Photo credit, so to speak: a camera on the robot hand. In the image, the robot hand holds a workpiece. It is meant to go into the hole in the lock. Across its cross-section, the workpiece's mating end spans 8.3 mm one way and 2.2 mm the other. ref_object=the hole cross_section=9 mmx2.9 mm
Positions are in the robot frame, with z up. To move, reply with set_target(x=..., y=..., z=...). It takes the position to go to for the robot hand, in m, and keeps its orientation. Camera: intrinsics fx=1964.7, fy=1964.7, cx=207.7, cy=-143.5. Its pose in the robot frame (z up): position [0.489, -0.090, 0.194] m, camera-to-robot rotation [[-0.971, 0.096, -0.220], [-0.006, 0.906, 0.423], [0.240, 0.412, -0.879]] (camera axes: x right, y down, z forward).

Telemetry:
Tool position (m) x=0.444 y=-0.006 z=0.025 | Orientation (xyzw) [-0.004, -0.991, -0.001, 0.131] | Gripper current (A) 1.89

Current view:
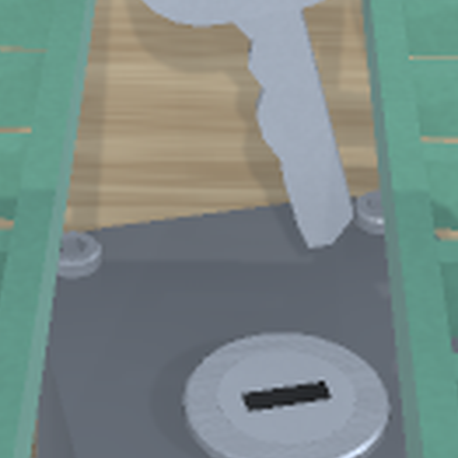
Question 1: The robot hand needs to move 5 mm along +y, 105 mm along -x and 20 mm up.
set_target(x=0.339, y=-0.001, z=0.045)

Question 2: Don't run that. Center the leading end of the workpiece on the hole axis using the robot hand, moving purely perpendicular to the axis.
set_target(x=0.451, y=-0.006, z=0.038)
